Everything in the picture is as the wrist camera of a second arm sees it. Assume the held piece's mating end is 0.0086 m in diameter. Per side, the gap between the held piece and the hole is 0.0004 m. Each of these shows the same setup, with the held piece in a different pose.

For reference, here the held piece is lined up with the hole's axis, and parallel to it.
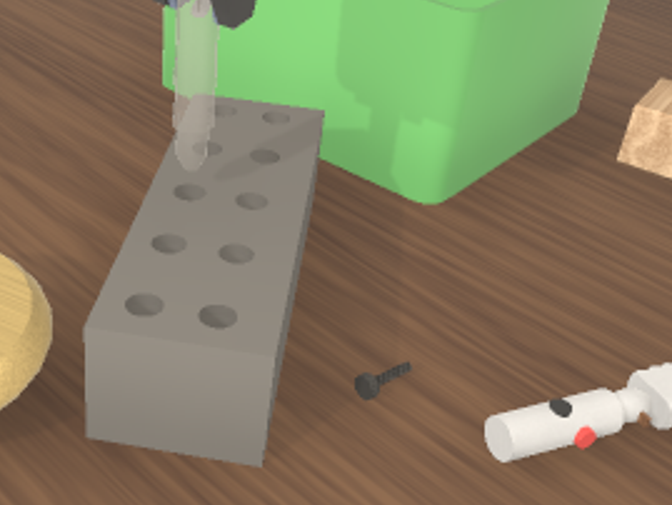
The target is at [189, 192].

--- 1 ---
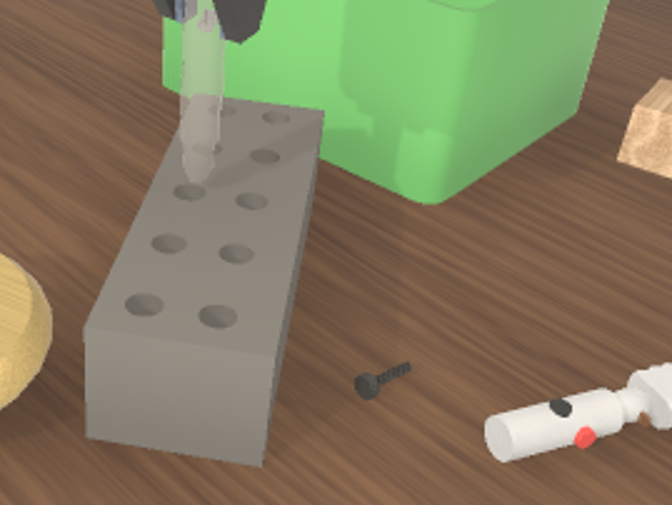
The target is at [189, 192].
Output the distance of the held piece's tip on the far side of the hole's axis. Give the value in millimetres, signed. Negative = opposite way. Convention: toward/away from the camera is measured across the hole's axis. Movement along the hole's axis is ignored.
0
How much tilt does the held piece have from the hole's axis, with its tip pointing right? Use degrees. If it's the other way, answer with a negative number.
0
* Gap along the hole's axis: 4 mm

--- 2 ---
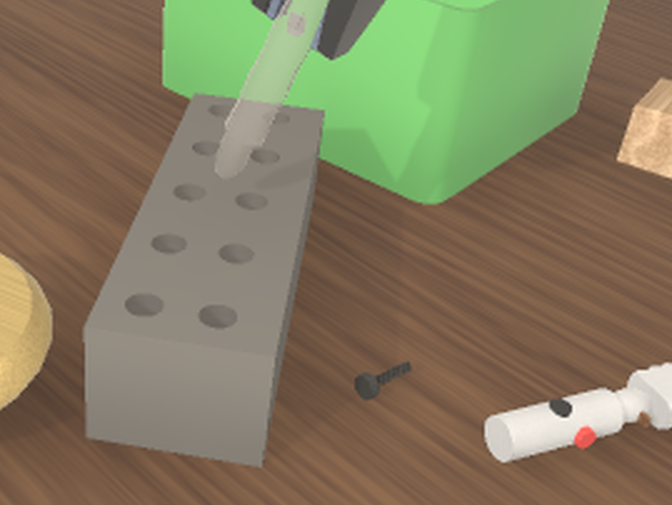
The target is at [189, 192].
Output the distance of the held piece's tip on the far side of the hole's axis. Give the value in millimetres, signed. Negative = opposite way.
-6
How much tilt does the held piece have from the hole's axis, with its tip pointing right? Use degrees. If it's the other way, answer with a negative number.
-20
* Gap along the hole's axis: 10 mm
